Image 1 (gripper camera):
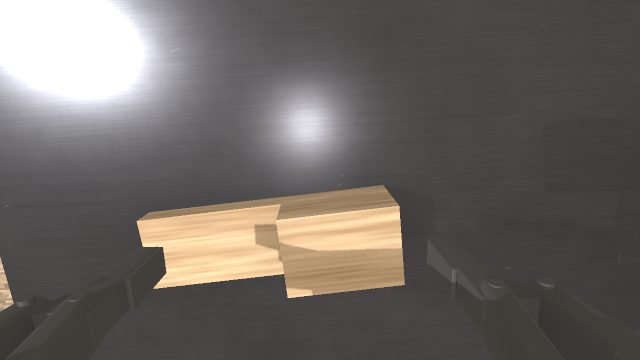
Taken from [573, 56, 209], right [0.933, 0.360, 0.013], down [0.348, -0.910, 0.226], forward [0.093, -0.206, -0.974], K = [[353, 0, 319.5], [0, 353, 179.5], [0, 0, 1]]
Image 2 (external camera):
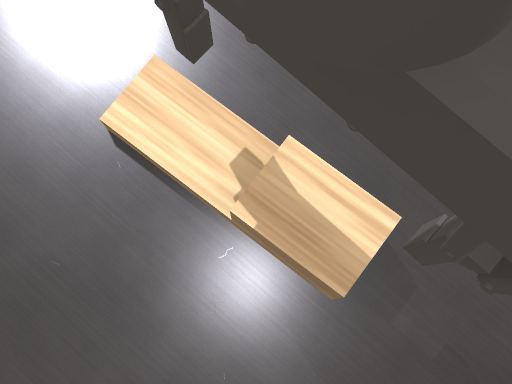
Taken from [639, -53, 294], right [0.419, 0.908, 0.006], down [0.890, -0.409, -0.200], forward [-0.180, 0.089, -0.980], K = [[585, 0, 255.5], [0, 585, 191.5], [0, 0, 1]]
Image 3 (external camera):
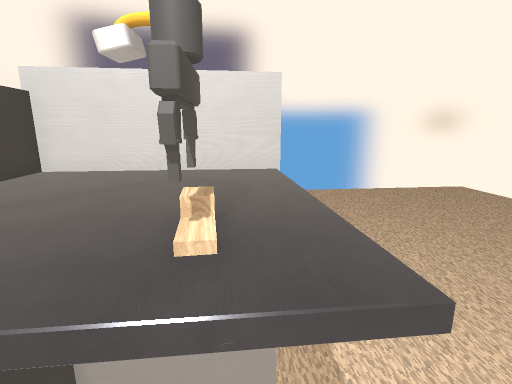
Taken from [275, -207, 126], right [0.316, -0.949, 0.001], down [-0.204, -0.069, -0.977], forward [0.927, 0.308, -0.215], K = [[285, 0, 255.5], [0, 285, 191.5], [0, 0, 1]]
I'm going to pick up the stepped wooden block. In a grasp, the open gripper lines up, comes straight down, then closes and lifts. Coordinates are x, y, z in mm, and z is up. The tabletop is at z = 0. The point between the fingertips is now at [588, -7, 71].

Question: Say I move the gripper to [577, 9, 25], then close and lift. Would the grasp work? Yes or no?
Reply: No
